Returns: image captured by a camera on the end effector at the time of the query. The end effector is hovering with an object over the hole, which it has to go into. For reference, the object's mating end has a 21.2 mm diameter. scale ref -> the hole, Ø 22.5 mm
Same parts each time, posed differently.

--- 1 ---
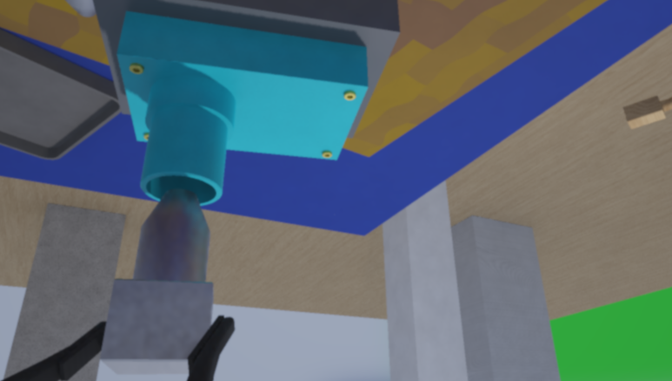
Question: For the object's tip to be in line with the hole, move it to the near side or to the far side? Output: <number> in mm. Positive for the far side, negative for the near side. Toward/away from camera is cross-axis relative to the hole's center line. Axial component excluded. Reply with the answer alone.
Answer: 0.0
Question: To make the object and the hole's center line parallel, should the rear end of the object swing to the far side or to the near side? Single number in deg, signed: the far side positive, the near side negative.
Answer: 0
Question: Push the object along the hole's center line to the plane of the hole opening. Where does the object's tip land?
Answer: [181, 190]

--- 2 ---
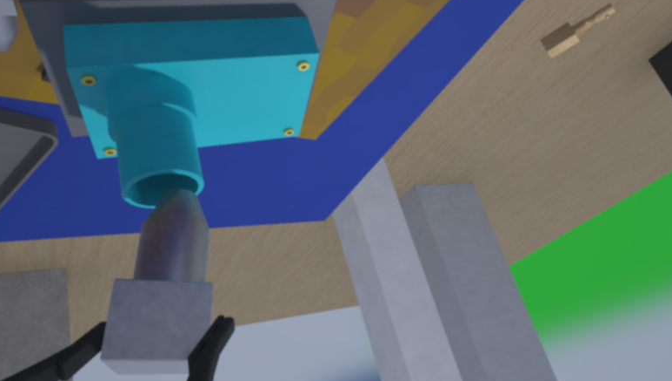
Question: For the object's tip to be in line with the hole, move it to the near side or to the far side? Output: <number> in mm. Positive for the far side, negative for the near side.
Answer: +1.6
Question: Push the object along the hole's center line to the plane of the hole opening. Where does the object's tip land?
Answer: [179, 185]
